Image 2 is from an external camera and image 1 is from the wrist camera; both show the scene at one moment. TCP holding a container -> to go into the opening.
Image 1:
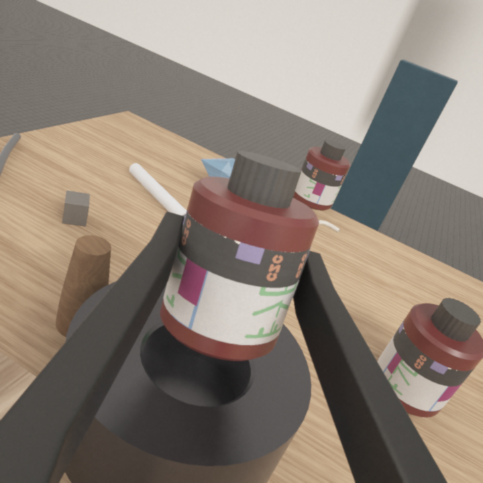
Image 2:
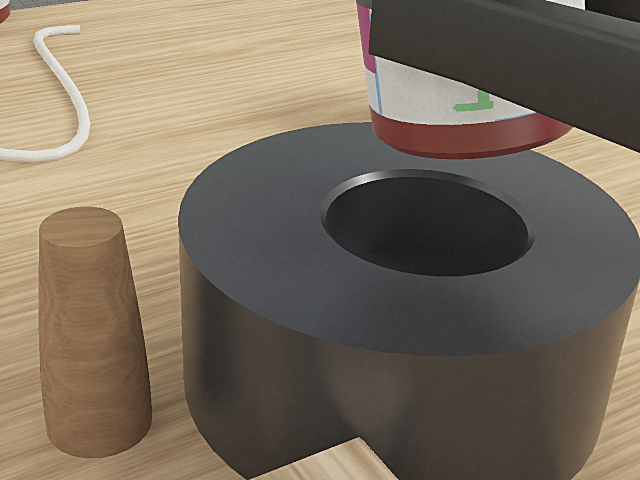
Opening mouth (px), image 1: (199, 357)
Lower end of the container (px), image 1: (217, 327)
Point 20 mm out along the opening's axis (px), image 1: (212, 320)
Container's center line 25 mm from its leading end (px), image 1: (236, 266)
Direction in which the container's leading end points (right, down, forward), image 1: [-0.28, 0.91, 0.30]
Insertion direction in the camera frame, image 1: [-0.30, 0.81, 0.50]
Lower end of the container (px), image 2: (478, 124)
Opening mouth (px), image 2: (427, 217)
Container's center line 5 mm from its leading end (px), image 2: (476, 100)
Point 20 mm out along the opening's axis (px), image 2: (437, 135)
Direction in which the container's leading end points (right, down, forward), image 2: [0.14, 0.90, 0.42]
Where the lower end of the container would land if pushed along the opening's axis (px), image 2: (463, 227)
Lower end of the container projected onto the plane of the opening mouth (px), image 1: (200, 373)
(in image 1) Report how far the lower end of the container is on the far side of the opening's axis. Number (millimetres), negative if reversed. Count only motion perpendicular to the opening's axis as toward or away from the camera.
-8.1
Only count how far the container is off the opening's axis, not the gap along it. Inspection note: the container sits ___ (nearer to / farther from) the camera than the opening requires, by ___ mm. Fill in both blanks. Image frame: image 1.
Nearer to, 8.1 mm
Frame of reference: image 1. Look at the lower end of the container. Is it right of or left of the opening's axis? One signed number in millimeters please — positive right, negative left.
+2.6
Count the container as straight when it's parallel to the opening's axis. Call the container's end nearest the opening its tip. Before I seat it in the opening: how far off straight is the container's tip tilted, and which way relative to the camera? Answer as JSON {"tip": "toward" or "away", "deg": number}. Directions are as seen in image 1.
{"tip": "toward", "deg": 12}
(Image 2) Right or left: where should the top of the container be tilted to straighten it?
right
